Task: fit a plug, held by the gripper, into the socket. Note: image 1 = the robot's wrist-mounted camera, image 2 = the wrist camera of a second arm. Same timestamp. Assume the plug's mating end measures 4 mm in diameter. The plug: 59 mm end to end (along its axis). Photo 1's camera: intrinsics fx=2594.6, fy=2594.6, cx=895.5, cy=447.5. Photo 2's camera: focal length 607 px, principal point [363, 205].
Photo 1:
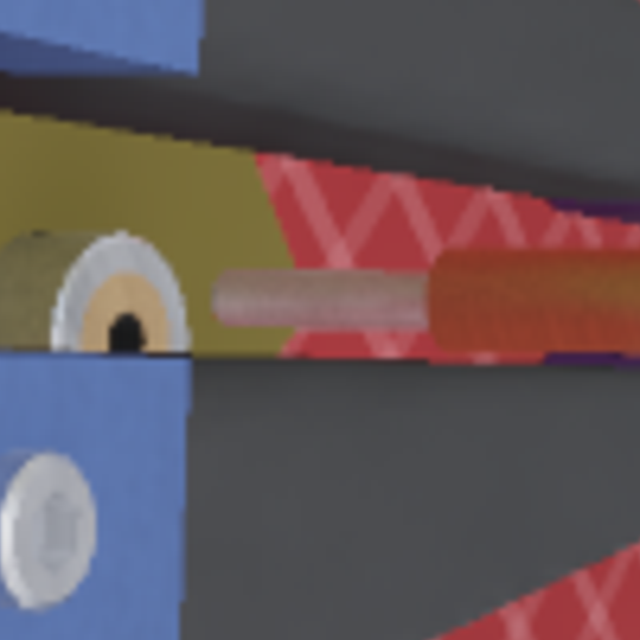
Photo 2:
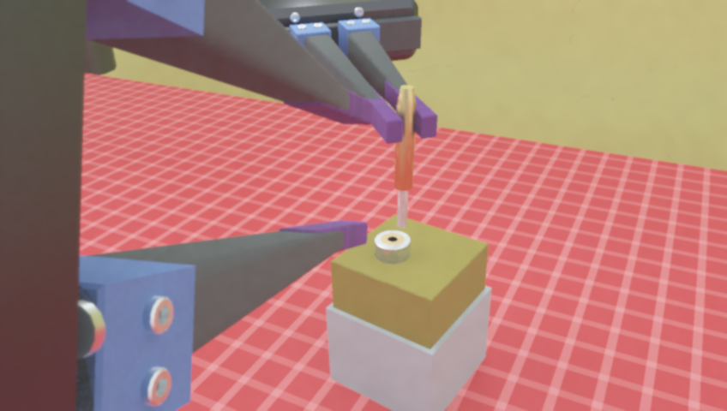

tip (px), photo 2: [401, 226]
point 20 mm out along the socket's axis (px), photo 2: [392, 196]
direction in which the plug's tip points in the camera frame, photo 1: [-0.94, -0.03, 0.33]
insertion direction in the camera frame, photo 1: [-0.94, -0.05, 0.34]
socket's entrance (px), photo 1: [126, 342]
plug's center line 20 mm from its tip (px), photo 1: [479, 301]
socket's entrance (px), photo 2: [392, 239]
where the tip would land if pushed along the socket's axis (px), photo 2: [401, 239]
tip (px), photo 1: [222, 298]
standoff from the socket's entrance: 0.65 cm
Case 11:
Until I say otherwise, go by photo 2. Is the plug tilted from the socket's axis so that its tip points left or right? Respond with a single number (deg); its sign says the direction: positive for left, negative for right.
2
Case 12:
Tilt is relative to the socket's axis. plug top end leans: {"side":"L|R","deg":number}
{"side":"R","deg":2}
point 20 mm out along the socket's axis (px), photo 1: [376, 354]
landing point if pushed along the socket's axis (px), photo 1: [144, 295]
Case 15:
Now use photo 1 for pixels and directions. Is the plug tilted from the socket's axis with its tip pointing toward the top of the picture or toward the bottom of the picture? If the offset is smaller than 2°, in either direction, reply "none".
none
